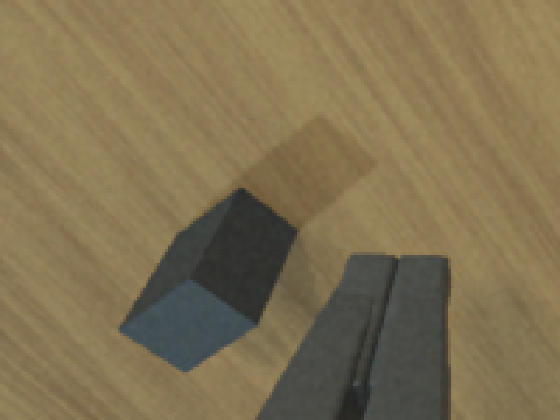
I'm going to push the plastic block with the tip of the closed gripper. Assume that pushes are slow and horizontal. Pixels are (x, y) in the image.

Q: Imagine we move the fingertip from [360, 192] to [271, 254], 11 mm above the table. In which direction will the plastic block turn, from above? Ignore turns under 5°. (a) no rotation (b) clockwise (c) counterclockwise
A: b
